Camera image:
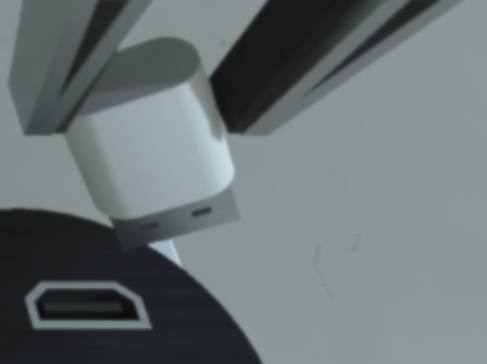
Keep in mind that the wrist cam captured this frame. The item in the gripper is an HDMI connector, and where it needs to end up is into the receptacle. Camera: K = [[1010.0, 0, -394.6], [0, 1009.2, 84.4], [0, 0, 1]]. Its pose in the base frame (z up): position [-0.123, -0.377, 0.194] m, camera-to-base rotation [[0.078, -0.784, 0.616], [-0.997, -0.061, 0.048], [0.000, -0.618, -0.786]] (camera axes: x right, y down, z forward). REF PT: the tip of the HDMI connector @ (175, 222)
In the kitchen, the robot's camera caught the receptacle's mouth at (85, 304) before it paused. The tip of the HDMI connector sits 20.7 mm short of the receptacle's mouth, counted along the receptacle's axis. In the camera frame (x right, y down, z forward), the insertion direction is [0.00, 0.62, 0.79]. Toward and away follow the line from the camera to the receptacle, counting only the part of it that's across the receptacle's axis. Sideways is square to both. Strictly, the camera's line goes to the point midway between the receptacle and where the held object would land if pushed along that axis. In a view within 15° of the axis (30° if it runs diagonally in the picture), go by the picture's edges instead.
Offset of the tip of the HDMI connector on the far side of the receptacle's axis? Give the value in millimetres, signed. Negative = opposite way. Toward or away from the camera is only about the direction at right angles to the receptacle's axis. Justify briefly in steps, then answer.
Lower end at (175, 222), receptacle at (85, 304)
Gap along the axis ≈ 20.7 mm
Pushed straight in, it lands at (112, 294)
Its miss has a component of 24.6 px farther from the camera
Scale that way ≈ 5.61 px/mm
Offset = 24.6 / 5.61 = 4.4 mm
=> 4.4
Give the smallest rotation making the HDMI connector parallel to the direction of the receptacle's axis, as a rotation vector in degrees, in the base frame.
[32, -4, 0]
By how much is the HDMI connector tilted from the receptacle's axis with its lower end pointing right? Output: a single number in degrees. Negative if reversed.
26
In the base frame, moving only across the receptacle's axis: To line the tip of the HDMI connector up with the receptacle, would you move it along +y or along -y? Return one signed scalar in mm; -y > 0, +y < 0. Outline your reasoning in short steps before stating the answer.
Move right ≈ -1.8 mm, along [-0.68, -0.73, 0.00]
Move farther from the camera ≈ -4.4 mm, along [0.73, -0.68, 0.00]
y: -1.8 × -0.73 + -4.4 × -0.68 = 4.3 mm
=> -4.3
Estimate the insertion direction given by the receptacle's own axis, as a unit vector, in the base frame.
[0.00, 0.00, -1.00]
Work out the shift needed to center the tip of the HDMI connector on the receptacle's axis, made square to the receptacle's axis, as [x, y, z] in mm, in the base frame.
[-2.0, 4.3, 0.0]
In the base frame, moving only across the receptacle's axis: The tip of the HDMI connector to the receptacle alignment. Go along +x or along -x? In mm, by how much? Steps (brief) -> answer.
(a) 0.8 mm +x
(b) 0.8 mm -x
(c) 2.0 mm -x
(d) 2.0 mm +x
Move right ≈ -1.8 mm, along [-0.68, -0.73, 0.00]
Move farther from the camera ≈ -4.4 mm, along [0.73, -0.68, 0.00]
x: -1.8 × -0.68 + -4.4 × 0.73 = -2.0 mm
=> c
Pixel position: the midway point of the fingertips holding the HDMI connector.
(135, 109)
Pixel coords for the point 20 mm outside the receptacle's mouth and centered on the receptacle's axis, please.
(142, 236)
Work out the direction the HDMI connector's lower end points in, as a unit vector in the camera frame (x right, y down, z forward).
[0.53, 0.60, 0.60]
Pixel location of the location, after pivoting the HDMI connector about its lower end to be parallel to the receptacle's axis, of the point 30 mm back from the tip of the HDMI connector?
(299, 78)
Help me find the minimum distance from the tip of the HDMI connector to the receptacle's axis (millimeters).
4.8 mm
